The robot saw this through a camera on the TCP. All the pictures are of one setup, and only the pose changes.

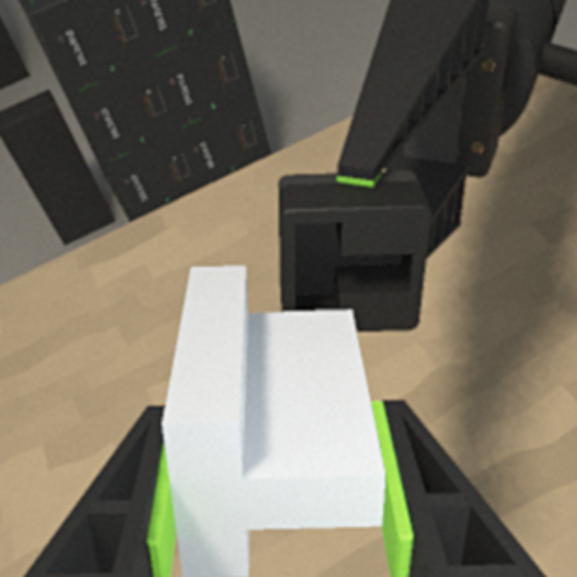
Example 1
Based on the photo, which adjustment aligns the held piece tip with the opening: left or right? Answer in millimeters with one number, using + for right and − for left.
20.3
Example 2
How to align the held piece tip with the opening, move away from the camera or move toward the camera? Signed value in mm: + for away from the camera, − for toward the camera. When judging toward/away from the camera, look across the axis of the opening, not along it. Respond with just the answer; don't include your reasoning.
27.1
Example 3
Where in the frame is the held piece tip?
(274, 334)
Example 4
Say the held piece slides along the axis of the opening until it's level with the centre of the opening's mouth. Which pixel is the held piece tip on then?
(268, 198)
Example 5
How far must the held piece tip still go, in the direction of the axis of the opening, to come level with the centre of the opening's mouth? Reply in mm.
62.6 mm

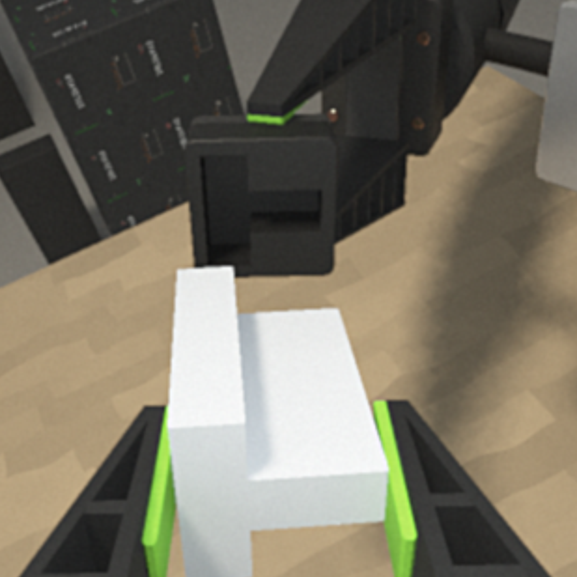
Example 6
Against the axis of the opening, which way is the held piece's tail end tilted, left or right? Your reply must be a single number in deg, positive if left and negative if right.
-3.9
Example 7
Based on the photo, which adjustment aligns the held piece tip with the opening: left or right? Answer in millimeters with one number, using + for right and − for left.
0.3
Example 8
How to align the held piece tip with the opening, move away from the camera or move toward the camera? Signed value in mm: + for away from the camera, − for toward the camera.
2.6
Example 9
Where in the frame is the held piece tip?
(261, 334)
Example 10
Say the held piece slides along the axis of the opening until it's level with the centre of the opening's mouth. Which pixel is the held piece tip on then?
(261, 203)
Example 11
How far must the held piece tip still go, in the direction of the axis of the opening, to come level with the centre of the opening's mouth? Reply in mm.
70.7 mm

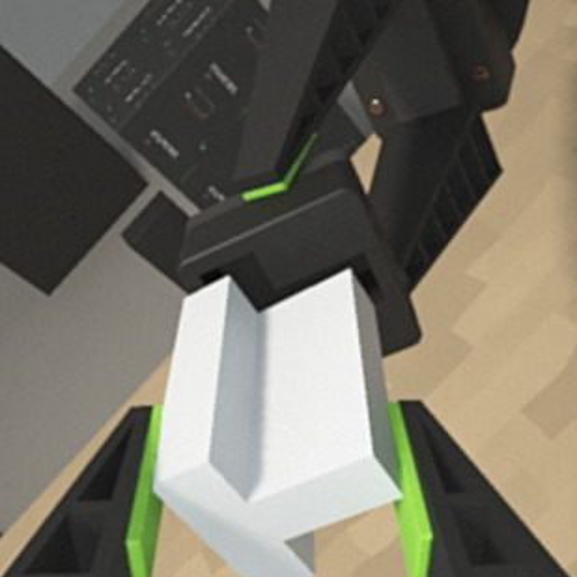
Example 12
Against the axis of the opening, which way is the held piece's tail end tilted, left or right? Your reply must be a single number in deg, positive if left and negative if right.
1.4
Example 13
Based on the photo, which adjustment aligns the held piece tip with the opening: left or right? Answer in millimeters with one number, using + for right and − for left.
2.4
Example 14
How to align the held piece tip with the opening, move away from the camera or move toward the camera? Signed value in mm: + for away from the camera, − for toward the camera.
4.8
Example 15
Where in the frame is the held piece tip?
(292, 321)
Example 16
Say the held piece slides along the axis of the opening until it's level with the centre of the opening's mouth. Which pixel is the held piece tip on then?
(291, 287)
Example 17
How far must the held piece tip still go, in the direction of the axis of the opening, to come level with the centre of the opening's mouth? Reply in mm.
13.6 mm

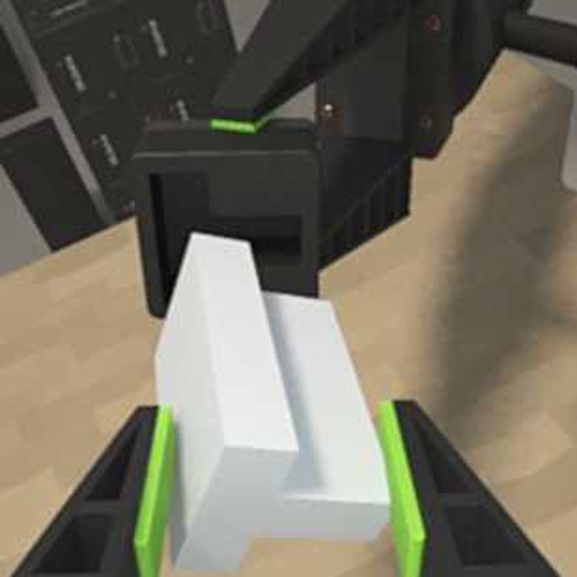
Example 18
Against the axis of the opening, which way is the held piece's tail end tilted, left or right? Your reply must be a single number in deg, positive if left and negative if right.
-10.8
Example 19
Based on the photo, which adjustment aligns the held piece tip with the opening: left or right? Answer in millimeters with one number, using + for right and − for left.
-5.6
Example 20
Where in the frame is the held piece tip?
(249, 310)
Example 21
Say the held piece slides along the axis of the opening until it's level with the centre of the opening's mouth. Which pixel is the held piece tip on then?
(253, 243)
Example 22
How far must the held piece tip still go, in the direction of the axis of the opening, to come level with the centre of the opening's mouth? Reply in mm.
30.0 mm

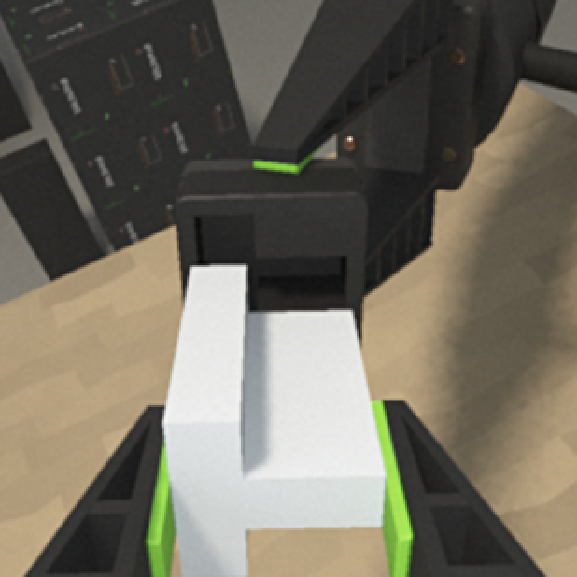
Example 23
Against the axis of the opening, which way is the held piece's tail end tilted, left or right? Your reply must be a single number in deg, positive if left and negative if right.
0.0
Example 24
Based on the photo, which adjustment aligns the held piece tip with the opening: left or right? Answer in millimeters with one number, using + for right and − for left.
0.0
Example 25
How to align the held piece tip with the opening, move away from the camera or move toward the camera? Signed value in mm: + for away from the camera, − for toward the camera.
0.0
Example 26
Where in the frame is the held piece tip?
(274, 334)
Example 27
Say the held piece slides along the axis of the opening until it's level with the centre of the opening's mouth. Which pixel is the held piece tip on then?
(272, 283)
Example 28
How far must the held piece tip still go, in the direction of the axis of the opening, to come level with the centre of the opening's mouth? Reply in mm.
22.3 mm

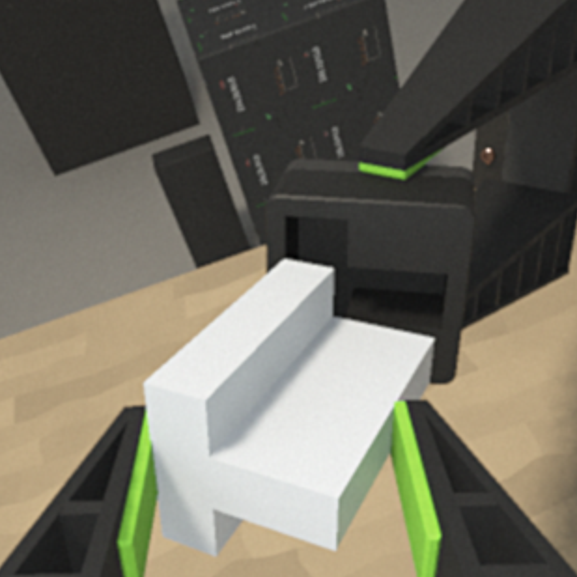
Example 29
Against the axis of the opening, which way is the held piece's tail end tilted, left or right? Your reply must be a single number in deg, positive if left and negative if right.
14.1
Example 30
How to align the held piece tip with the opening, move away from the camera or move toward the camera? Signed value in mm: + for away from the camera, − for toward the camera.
-3.9
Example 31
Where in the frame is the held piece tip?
(355, 344)
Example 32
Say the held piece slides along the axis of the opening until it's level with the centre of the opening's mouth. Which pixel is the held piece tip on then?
(362, 312)
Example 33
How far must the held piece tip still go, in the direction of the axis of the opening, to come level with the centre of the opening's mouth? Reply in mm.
13.2 mm

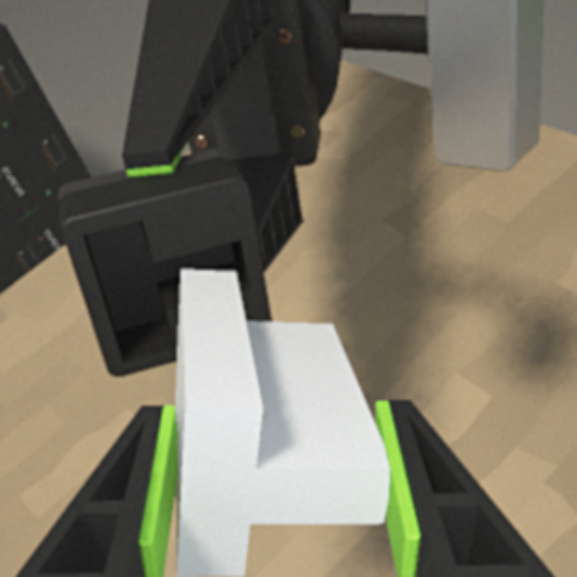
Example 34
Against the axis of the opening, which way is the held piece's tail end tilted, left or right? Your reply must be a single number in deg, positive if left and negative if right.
7.6
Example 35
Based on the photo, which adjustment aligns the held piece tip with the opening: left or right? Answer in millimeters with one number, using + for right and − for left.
-10.0
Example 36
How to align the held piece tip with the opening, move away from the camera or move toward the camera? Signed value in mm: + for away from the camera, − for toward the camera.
-5.5
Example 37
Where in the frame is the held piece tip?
(254, 343)
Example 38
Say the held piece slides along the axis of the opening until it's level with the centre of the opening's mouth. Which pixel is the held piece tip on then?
(224, 284)
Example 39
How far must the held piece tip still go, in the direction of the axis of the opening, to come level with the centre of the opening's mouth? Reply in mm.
28.3 mm

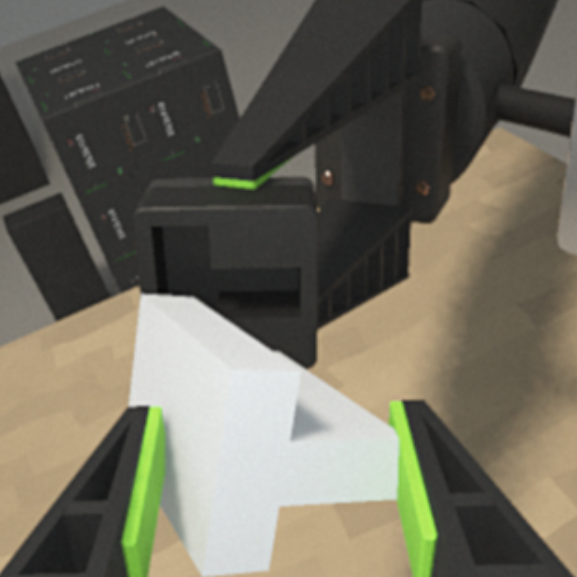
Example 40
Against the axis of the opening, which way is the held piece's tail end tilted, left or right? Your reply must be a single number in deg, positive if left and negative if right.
-22.1
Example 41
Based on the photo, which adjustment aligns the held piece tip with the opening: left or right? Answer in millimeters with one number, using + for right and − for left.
1.8
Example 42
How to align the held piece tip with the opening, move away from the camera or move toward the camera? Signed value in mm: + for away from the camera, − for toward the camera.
-5.3
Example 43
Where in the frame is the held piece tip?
(207, 373)
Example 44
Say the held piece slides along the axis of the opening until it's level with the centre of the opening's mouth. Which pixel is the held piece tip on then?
(218, 312)
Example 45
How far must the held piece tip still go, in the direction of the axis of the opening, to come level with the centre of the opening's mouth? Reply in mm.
28.7 mm
